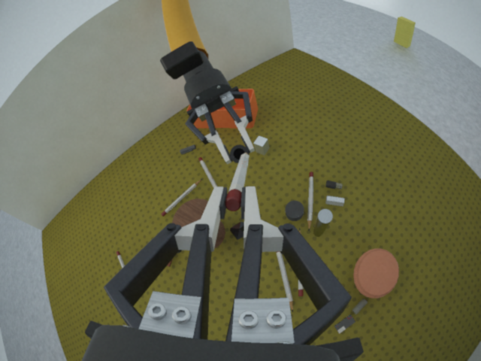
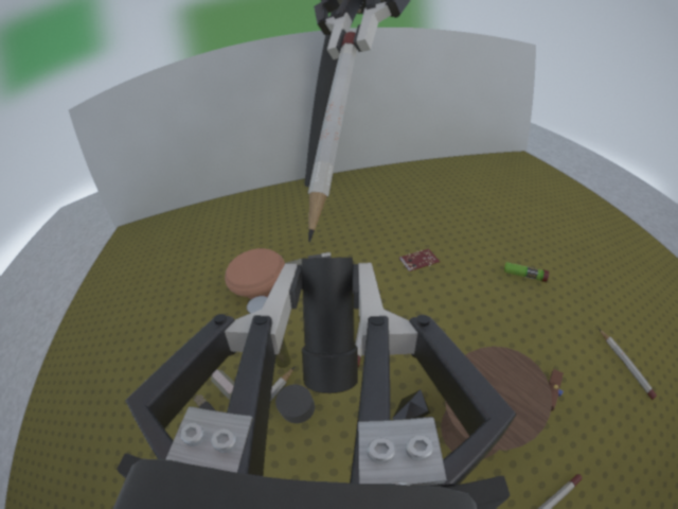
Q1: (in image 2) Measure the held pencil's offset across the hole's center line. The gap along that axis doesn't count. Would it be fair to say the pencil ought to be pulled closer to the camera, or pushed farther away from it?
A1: pulled
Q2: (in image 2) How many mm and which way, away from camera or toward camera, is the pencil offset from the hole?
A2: 3 mm away from the camera.
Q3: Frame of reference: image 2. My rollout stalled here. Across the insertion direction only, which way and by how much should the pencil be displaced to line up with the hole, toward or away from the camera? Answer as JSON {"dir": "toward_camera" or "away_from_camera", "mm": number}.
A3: {"dir": "toward_camera", "mm": 3}
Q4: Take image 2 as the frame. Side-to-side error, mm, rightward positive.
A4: -8 mm
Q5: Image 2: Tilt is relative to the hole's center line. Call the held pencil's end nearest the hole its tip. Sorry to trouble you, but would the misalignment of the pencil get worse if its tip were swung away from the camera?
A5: No
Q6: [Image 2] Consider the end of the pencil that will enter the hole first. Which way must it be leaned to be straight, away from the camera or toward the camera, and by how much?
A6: Away from the camera, 8.0°
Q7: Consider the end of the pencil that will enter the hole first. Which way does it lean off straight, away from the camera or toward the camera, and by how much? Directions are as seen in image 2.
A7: Toward the camera, 8.0°
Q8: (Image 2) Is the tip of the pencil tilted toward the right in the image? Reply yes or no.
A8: no
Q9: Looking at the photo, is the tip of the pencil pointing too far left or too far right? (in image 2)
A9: It's pointing too far left.
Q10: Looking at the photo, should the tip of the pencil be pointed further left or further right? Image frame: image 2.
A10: It should be pointed further right.
